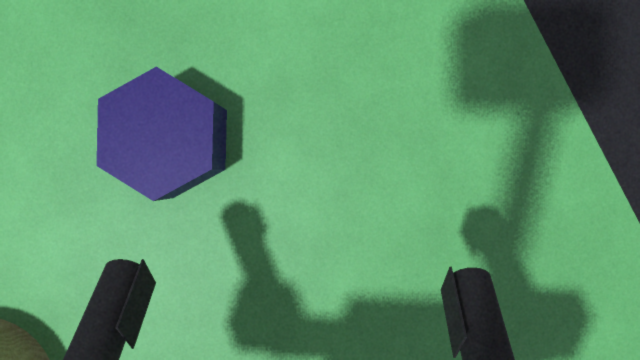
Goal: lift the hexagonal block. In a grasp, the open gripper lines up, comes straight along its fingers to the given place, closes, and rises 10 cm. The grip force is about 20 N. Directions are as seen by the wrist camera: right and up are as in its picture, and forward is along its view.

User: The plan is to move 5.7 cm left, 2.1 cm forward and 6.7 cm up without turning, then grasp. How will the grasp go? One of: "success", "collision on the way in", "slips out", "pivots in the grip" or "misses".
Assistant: misses
